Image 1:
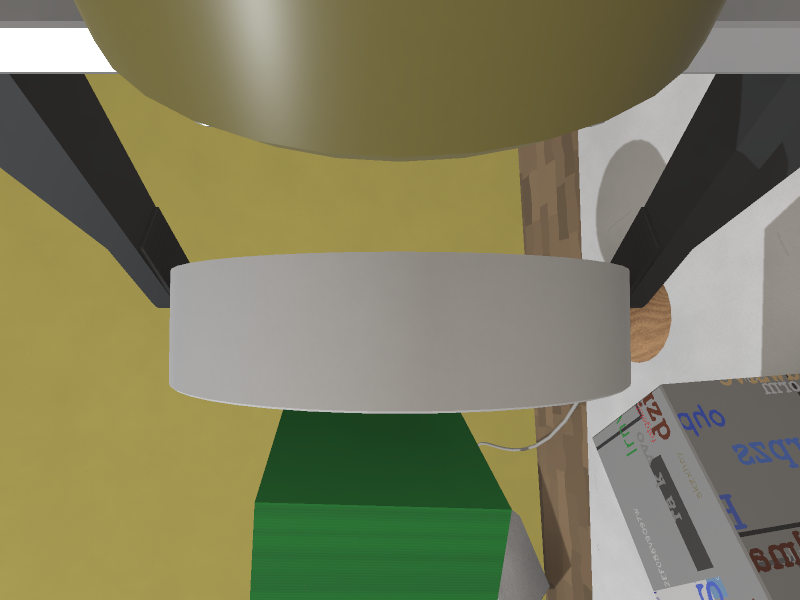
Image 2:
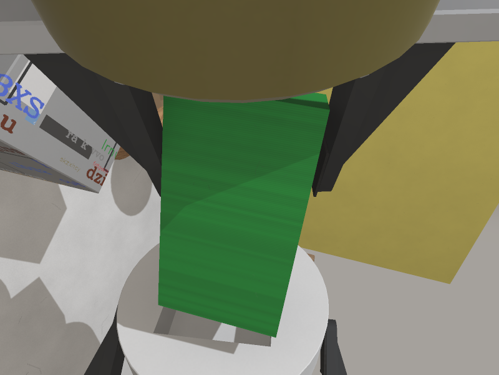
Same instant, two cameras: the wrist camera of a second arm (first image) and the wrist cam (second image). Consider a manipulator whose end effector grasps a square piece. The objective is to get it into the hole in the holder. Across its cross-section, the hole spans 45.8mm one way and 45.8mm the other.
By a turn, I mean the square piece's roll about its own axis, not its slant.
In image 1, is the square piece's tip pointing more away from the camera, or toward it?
toward
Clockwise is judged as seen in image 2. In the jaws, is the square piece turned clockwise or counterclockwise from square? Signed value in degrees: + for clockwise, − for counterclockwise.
13
